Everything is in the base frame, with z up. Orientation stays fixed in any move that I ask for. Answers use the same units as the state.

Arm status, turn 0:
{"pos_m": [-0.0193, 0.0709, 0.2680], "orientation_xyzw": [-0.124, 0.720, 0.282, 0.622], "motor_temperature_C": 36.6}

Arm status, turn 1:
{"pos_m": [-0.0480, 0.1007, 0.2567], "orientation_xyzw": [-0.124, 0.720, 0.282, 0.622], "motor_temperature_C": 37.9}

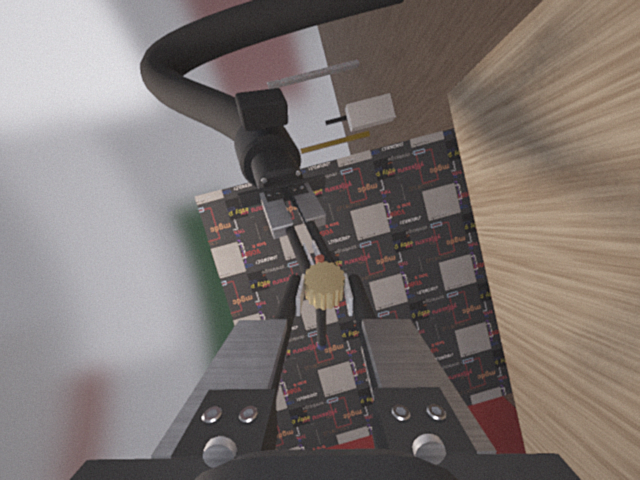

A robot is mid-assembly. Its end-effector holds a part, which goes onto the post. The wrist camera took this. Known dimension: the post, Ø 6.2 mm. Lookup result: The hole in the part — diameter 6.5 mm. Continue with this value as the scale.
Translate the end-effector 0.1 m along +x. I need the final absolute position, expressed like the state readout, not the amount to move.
[0.0520, 0.1007, 0.2567]
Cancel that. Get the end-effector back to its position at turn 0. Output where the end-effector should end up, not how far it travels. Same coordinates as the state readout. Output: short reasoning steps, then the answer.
Now at [-0.0480, 0.1007, 0.2567]
Move by [0.0287, -0.0298, 0.0113]
x: -0.0480 + 0.0287 = -0.0193
y: 0.1007 - 0.0298 = 0.0709
z: 0.2567 + 0.0113 = 0.2680
=> [-0.0193, 0.0709, 0.2680]
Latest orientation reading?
[-0.124, 0.720, 0.282, 0.622]
